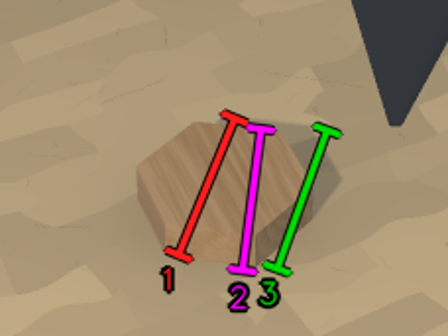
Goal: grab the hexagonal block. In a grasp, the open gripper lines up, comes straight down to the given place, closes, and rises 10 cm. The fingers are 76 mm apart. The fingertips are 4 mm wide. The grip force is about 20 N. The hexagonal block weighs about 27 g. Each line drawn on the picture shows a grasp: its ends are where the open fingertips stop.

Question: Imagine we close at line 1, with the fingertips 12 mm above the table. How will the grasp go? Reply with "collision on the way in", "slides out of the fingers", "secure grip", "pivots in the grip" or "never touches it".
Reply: secure grip
